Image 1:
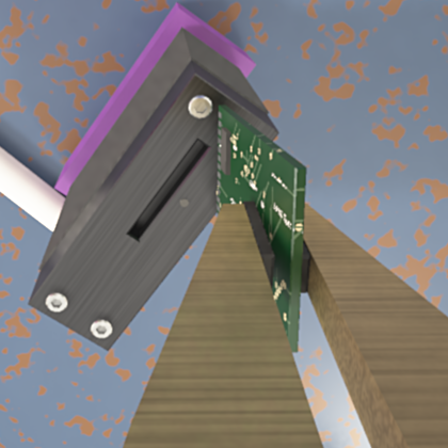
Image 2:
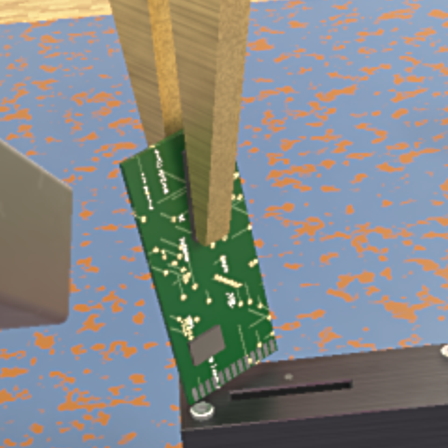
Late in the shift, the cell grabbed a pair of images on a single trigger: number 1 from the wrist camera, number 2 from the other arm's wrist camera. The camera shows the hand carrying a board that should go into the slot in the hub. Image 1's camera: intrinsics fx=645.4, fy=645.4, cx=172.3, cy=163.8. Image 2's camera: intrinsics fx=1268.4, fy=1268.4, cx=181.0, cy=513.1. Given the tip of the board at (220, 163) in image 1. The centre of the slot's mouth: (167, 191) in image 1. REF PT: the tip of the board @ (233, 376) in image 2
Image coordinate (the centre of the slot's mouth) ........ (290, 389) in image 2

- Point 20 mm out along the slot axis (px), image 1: (169, 225)
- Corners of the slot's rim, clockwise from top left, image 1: (198, 140), (208, 147), (139, 240), (128, 233)
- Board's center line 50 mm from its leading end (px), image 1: (273, 232)
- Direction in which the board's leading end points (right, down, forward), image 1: [-0.09, -0.22, 0.97]
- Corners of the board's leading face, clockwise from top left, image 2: (187, 403), (273, 348), (277, 350), (190, 406)
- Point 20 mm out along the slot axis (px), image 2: (285, 319)
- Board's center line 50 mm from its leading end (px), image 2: (186, 192)
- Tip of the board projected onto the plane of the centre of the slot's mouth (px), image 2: (233, 381)
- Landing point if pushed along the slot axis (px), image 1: (220, 161)
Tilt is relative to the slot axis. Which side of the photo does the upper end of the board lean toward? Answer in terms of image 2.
The left.
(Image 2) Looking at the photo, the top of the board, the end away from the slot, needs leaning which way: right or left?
right
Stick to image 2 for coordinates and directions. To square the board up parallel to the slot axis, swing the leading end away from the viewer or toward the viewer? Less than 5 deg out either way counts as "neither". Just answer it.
neither
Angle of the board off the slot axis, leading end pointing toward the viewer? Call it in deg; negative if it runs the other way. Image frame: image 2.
0
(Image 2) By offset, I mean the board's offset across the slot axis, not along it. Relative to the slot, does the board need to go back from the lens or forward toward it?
Forward toward the lens, 5 mm.
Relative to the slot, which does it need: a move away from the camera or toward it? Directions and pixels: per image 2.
toward
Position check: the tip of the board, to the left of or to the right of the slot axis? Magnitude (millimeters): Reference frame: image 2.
Left, 14 mm
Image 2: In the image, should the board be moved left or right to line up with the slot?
Right
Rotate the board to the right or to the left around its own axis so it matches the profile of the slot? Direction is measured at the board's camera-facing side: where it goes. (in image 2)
Left
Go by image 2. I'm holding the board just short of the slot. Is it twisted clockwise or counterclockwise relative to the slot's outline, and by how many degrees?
Counterclockwise, 35 degrees.
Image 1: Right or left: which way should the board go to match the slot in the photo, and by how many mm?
Left, 13 mm
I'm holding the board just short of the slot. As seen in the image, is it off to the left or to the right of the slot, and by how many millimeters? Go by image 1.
To the right, 13 mm
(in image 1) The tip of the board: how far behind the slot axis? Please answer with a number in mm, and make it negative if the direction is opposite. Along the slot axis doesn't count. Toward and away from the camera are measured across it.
-6
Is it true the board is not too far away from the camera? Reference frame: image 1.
Yes
